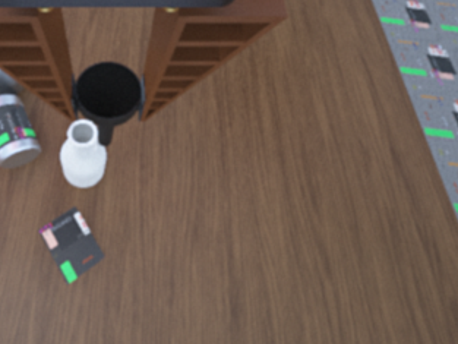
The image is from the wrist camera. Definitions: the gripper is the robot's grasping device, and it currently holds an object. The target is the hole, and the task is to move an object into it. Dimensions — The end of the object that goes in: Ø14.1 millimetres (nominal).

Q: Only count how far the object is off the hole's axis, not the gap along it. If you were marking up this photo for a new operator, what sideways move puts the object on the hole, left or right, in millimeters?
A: Left, 19.3 mm
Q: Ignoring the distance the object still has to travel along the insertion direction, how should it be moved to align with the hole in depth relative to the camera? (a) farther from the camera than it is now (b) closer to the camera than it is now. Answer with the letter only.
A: a
